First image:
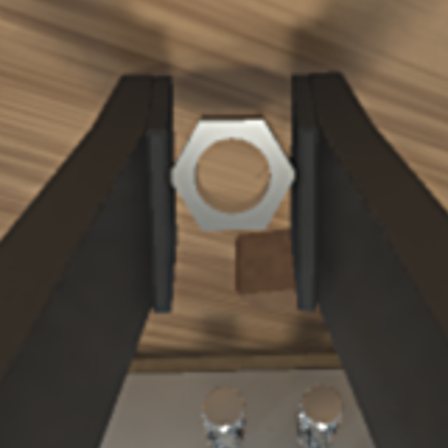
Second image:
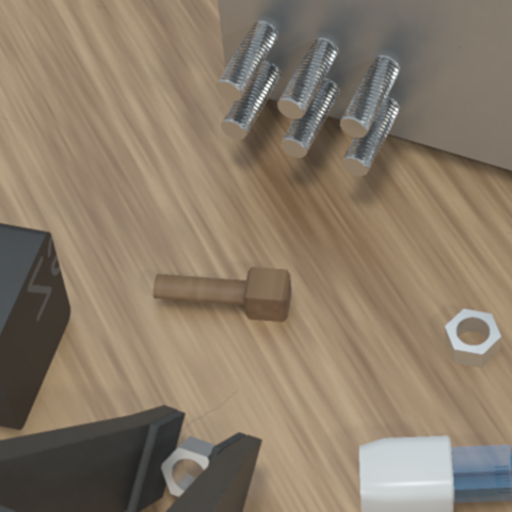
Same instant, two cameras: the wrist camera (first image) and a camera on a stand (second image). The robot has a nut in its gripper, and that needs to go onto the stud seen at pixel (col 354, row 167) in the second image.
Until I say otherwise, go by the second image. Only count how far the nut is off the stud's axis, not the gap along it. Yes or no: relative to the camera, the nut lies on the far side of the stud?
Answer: Yes
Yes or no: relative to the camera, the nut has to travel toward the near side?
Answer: Yes
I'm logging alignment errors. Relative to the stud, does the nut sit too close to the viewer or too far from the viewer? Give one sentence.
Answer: It sits too far from the viewer.
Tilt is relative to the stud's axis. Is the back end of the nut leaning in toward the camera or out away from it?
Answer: toward
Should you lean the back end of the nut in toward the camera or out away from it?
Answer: away
